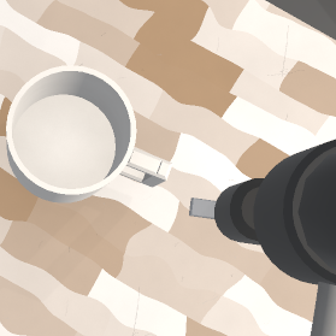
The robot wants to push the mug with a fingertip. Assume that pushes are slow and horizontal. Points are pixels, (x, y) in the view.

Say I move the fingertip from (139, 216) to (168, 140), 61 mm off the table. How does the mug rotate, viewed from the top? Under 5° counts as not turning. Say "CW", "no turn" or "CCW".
CCW
